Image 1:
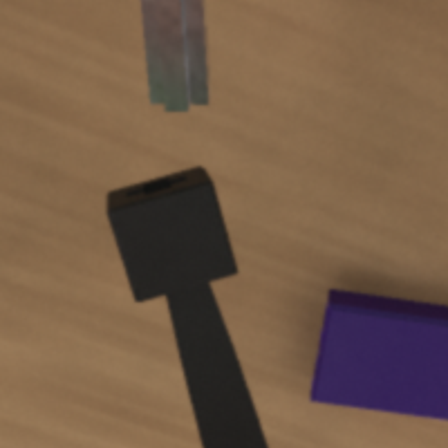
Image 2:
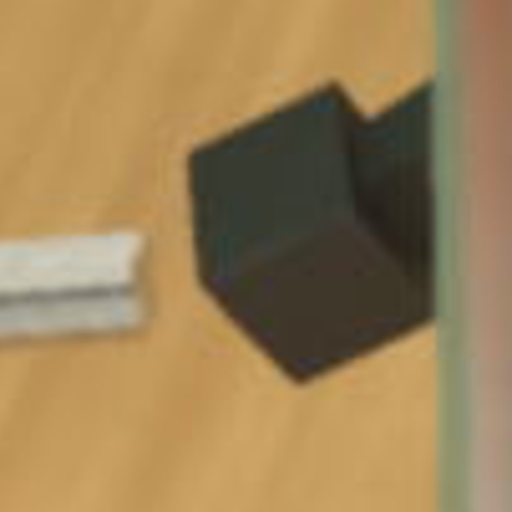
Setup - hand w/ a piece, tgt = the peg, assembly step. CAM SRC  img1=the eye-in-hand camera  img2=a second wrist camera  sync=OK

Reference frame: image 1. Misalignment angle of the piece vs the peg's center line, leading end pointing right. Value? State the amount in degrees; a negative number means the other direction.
-12
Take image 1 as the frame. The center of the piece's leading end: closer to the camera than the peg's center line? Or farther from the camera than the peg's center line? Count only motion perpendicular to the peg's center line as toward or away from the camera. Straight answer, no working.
Closer
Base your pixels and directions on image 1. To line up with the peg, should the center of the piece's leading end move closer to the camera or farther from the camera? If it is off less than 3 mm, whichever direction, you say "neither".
Farther
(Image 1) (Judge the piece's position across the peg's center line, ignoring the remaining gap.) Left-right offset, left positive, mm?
2.8 mm
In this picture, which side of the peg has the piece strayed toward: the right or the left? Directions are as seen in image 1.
It has strayed toward the left.
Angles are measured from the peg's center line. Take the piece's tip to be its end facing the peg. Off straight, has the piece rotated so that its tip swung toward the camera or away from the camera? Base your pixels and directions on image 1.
Away from the camera
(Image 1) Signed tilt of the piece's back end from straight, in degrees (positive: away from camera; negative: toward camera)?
-18°
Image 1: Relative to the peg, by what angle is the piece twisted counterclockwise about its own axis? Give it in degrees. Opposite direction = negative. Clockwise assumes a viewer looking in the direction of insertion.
-15
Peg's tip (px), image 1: (181, 99)
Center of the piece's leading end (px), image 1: (156, 186)
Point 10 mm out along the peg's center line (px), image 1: (188, 199)
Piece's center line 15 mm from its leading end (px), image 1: (203, 339)
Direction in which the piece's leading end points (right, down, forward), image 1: [-0.24, -0.90, -0.37]
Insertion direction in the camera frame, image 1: [0.00, -0.78, -0.62]
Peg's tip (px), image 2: (146, 285)
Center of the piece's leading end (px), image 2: (240, 271)
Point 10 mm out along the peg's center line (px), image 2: (338, 270)
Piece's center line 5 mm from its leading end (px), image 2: (328, 229)
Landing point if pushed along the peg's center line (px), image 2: (117, 281)
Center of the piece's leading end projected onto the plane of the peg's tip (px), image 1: (150, 122)
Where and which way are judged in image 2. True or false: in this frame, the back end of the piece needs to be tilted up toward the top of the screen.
False
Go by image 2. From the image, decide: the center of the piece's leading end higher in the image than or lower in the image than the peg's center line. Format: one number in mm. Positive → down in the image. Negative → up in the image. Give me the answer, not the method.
-0.3
